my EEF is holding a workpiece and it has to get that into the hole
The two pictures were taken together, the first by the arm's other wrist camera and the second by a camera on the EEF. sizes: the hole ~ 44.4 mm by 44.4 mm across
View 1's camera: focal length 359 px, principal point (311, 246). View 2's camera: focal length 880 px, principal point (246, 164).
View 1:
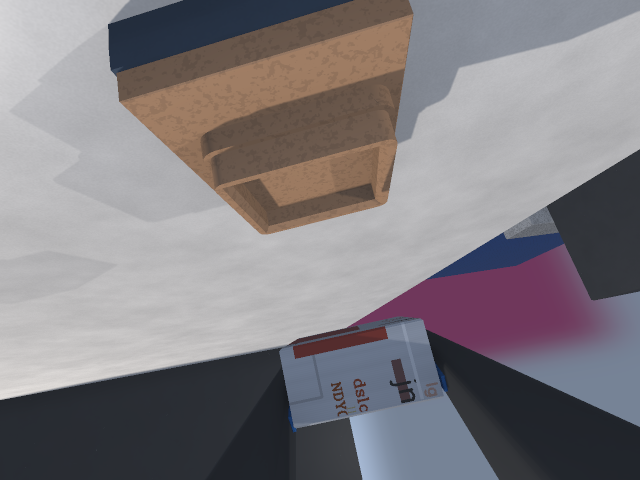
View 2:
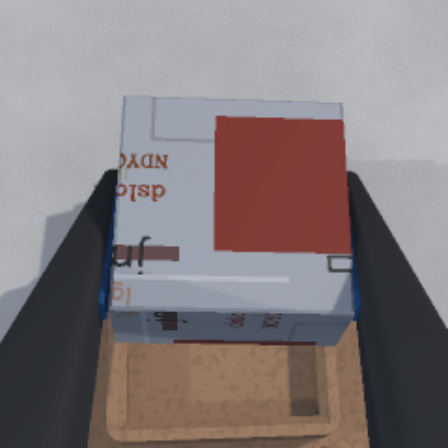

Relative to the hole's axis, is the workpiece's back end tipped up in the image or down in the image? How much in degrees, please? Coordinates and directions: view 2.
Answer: 4° up

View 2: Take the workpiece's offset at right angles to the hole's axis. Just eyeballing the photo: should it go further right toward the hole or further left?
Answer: It should go further right.

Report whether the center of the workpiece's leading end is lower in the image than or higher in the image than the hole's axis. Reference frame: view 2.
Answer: higher

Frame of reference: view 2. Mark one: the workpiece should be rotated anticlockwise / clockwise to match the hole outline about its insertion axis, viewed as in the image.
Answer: anticlockwise

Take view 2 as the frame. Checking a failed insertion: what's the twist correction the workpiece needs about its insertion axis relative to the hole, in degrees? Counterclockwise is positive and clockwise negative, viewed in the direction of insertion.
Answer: 2°
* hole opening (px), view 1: (315, 197)
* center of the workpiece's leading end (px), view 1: (348, 330)
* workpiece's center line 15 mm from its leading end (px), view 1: (359, 377)
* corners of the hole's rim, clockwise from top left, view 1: (231, 189), (381, 149), (376, 203), (269, 230)
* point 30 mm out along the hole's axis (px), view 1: (335, 281)
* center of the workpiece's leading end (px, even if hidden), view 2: (227, 242)
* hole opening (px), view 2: (221, 321)
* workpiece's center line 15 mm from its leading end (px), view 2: (231, 211)
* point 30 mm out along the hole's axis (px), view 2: (227, 288)
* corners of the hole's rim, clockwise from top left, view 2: (128, 233), (308, 230), (321, 414), (126, 421)
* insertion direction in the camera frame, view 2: [-0.07, 0.39, 0.92]
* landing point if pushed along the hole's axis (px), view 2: (218, 300)
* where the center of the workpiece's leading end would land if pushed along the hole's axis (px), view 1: (318, 202)

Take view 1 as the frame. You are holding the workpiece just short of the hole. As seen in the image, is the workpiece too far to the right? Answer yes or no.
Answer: Yes

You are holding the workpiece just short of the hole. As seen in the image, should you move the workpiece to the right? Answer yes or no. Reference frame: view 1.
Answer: No

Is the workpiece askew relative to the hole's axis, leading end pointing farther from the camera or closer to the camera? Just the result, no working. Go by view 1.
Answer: closer

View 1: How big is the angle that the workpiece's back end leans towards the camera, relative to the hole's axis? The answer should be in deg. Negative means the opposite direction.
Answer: -4
